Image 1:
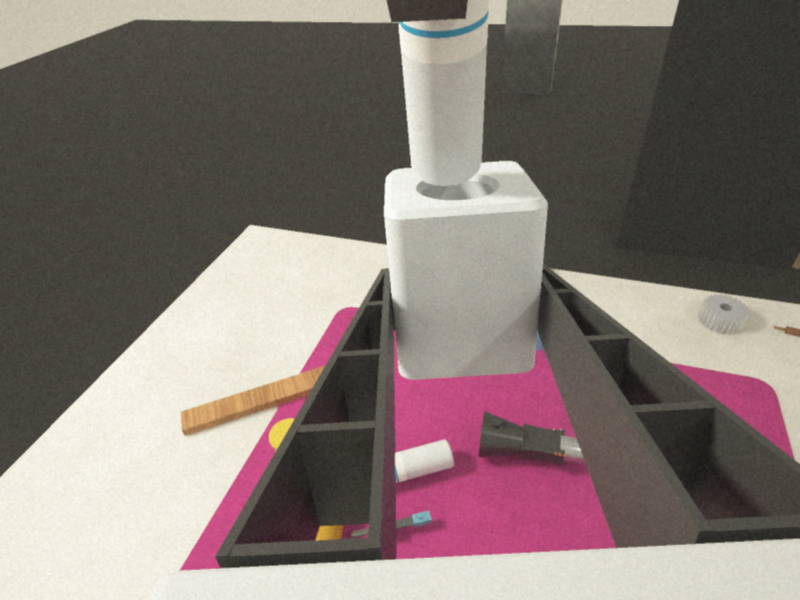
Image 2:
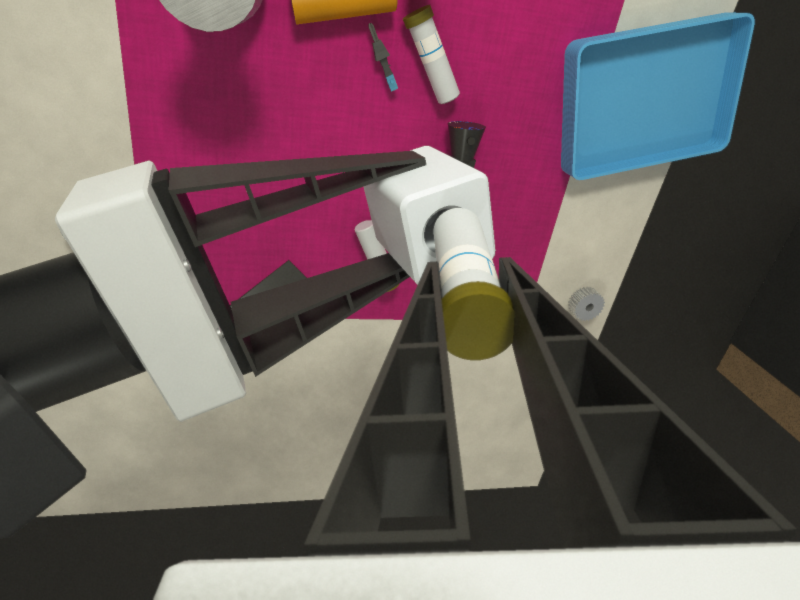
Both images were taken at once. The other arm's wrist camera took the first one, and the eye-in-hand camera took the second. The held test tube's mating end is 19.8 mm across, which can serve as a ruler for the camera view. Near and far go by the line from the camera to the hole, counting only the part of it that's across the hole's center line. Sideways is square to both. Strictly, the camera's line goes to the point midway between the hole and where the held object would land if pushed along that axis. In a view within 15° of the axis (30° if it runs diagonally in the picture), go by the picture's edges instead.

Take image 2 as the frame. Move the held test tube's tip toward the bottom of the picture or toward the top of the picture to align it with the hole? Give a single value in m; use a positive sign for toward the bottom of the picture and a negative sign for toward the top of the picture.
+0.003
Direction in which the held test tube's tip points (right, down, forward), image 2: [0.01, -0.52, 0.85]
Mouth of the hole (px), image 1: [457, 185]
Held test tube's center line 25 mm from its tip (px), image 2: [462, 256]

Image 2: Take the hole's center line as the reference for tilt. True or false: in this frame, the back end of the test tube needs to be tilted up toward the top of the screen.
True
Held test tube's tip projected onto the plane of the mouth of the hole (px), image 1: [446, 184]
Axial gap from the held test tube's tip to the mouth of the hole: 0.005 m
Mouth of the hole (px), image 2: [447, 232]
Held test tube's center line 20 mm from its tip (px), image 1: [444, 102]
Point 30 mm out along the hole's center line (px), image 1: [455, 72]
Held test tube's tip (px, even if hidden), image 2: [457, 229]
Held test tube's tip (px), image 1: [446, 165]
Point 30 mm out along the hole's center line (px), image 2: [482, 260]
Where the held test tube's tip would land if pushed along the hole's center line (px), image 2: [451, 225]

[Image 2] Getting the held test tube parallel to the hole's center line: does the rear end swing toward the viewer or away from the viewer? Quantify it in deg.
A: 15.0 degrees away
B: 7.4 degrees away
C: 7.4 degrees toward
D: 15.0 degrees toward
A

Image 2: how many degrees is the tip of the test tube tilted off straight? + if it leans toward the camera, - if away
-15.0°
